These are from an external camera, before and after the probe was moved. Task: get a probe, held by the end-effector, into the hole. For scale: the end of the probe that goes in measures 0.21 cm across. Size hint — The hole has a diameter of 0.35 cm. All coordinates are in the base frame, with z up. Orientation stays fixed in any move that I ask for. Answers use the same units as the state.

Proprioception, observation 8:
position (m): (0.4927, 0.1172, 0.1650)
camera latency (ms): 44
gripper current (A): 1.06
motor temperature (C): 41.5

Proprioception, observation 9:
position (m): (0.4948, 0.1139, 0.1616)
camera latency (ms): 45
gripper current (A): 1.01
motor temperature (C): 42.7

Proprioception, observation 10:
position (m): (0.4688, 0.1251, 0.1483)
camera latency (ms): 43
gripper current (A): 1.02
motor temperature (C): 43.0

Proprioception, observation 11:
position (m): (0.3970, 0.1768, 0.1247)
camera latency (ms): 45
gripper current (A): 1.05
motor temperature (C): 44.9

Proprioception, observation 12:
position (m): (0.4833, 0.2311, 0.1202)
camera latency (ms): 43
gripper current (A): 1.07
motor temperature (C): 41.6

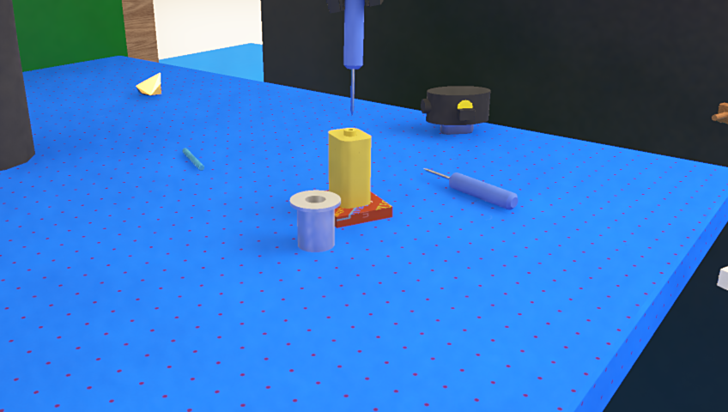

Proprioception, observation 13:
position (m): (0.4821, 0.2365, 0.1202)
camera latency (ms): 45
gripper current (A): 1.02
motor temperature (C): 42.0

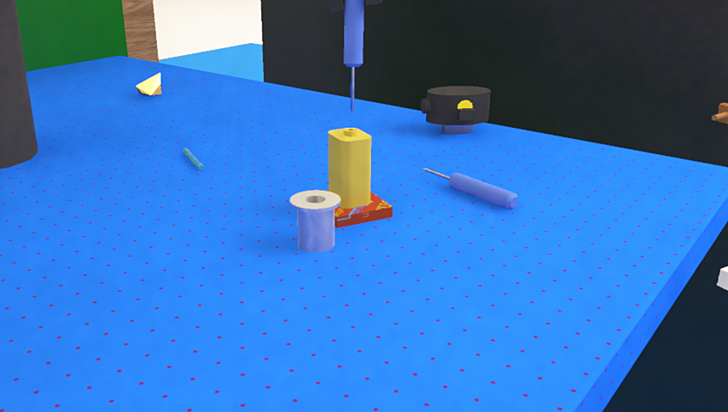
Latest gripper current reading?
1.02 A
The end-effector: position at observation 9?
(0.4948, 0.1139, 0.1616)
